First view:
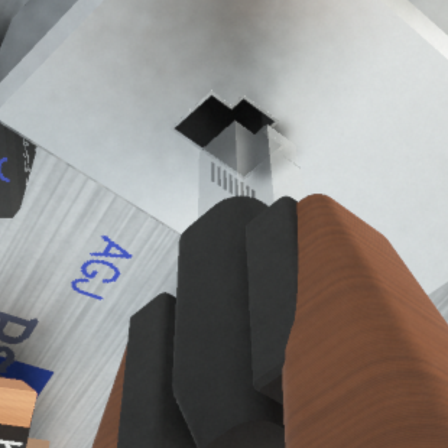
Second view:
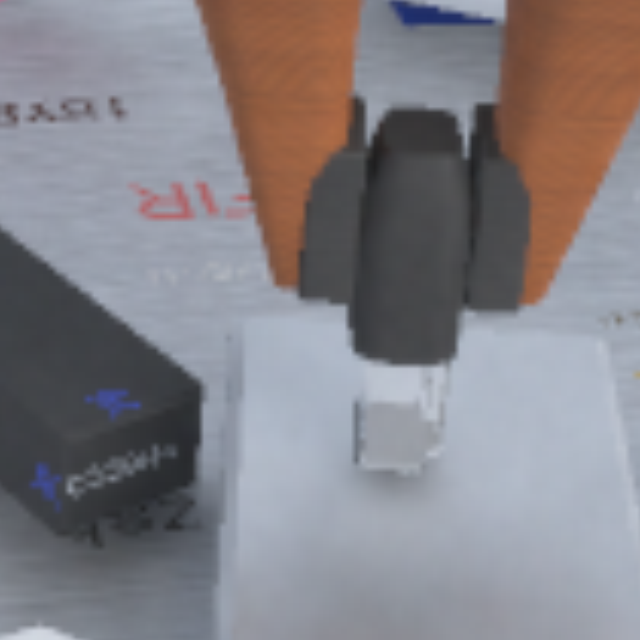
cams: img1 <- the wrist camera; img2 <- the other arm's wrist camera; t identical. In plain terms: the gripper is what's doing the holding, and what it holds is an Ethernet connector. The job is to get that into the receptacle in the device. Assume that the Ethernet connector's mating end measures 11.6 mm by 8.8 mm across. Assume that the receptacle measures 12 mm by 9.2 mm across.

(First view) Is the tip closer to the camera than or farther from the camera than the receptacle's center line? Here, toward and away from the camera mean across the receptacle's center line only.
Farther

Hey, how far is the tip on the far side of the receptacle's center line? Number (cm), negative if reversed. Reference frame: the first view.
0.3

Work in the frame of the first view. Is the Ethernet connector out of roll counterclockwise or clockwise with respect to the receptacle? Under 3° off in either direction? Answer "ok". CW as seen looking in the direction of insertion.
ok

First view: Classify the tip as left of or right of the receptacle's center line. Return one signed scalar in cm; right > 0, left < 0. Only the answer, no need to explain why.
0.3

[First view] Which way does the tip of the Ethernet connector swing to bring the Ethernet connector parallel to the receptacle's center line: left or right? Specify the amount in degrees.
0°
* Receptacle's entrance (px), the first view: [228, 136]
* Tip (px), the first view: [250, 159]
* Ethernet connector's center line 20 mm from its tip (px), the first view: [258, 283]
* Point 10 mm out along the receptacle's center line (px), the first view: [229, 191]
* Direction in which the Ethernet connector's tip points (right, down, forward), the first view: [-0.04, -0.52, 0.85]
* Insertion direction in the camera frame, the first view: [-0.04, -0.52, 0.85]
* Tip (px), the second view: [389, 442]
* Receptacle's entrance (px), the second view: [387, 432]
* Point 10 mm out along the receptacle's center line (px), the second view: [395, 357]
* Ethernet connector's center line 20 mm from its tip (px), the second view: [405, 288]
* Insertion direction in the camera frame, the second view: [-0.08, 0.88, 0.48]
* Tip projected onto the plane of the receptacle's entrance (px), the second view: [388, 451]
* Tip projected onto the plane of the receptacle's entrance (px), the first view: [250, 152]
